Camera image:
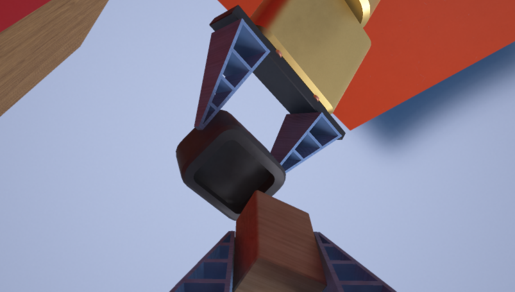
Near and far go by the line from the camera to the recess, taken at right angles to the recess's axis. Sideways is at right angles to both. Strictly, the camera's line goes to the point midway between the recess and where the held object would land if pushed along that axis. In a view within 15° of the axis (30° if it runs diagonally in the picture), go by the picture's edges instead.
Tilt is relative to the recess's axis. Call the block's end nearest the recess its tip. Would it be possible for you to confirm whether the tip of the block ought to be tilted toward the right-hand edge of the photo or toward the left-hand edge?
It ought to be tilted toward the left-hand edge.
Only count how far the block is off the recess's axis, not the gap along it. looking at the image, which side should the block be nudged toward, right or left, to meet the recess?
left
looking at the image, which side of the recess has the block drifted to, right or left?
right
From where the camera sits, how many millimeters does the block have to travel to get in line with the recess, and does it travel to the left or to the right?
5.4 mm, to the left
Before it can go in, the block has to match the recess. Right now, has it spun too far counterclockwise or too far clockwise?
counterclockwise
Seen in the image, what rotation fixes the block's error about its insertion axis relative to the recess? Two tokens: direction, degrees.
clockwise 20
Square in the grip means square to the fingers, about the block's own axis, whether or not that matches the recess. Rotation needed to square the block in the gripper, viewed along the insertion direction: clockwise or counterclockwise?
Counterclockwise
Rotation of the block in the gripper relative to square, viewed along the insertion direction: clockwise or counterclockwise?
Clockwise
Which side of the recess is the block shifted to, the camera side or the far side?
The far side, 20.9 mm.
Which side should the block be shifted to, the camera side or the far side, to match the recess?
The camera side, 20.9 mm.
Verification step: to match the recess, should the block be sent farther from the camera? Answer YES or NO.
NO
